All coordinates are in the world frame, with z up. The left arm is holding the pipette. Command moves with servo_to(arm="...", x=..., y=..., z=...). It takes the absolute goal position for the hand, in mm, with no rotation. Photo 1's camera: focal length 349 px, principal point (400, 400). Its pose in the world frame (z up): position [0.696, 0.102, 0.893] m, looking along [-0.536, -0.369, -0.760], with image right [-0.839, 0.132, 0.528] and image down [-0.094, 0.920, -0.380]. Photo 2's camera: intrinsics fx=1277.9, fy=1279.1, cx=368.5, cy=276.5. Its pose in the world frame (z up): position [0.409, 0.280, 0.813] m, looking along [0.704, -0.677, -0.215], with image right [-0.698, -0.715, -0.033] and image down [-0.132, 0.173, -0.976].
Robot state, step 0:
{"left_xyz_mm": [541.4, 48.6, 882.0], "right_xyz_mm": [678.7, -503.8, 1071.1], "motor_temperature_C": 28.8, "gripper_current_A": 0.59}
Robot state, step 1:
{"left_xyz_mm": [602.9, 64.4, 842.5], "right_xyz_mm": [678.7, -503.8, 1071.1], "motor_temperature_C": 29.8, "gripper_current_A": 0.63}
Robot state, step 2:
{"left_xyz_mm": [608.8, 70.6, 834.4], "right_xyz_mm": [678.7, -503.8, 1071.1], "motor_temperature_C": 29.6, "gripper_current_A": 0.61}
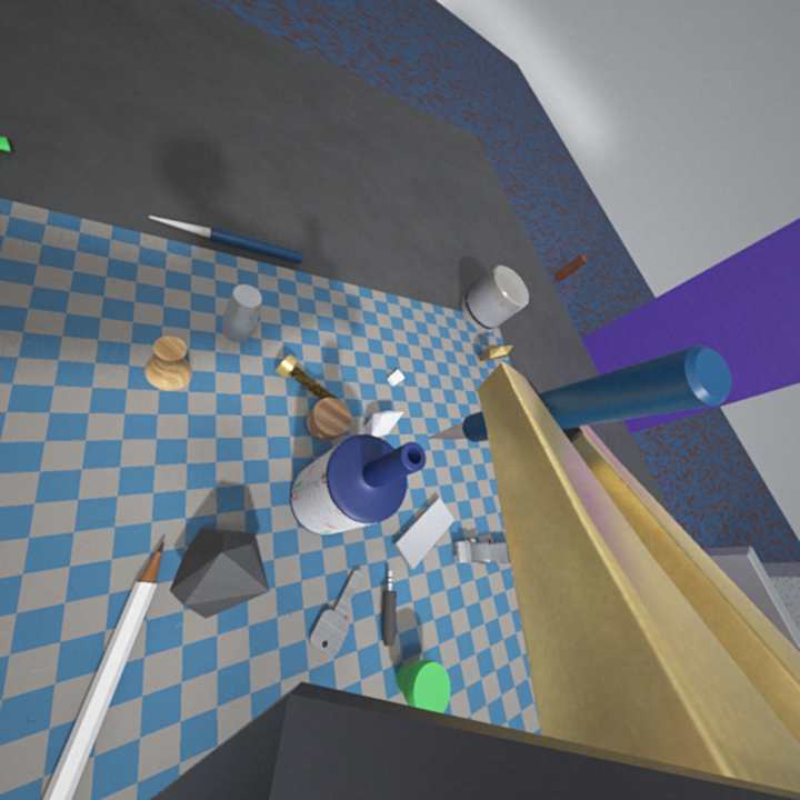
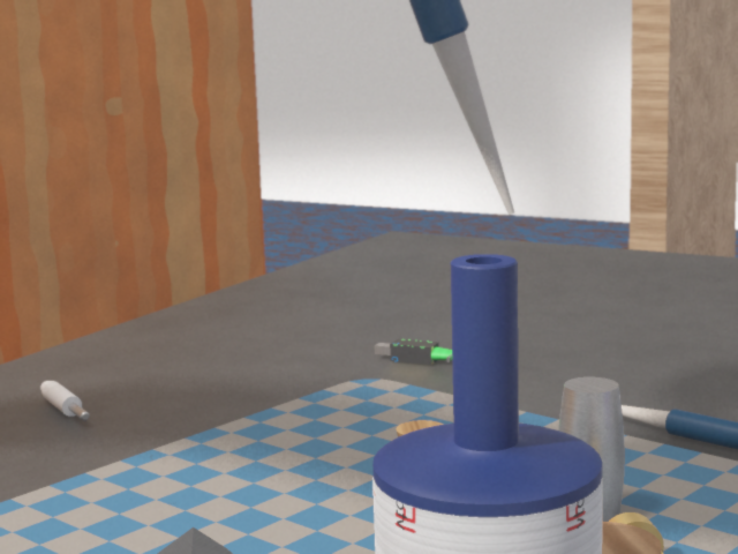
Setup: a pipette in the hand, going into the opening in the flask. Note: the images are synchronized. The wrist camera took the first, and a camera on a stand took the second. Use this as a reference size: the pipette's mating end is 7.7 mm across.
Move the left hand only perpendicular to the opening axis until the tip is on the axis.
servo_to(arm="left", x=612.0, y=76.7, z=834.4)

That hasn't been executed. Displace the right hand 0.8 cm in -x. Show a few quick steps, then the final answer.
Now at [678.7, -503.8, 1071.1]
Move by [-8.0, 0.0, 0.0]
x: 678.7 - 8.0 = 670.7
y: -503.8 + 0.0 = -503.8
z: 1071.1 + 0.0 = 1071.1
Answer: servo_to(arm="right", x=670.7, y=-503.8, z=1071.1)
